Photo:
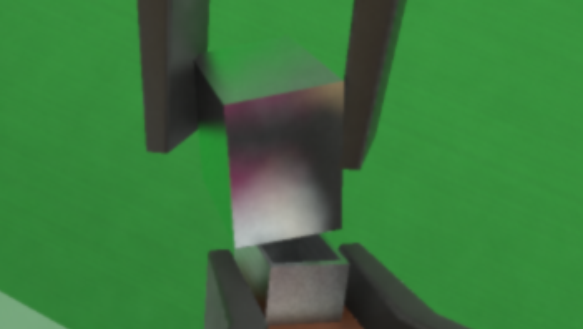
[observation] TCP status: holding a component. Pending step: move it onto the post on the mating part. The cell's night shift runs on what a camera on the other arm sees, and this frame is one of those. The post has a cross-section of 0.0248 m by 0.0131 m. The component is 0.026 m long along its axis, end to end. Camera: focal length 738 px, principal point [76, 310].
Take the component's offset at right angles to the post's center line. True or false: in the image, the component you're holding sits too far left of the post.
True
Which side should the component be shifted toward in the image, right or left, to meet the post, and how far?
Right, 4.6 mm
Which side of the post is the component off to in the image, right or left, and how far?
Left, 4.6 mm
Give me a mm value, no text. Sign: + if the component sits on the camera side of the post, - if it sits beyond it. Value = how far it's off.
-6.5
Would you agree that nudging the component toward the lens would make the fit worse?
No
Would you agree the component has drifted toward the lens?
No
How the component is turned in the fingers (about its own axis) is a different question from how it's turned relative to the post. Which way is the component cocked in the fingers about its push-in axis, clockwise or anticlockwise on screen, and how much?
anticlockwise, 28°
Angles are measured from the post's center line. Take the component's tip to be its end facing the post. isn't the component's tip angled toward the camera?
no
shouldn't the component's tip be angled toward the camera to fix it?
yes
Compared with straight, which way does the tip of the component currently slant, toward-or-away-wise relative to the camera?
Away from the camera
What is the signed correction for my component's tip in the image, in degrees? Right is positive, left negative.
-7°
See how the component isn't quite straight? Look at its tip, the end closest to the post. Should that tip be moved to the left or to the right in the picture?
Left
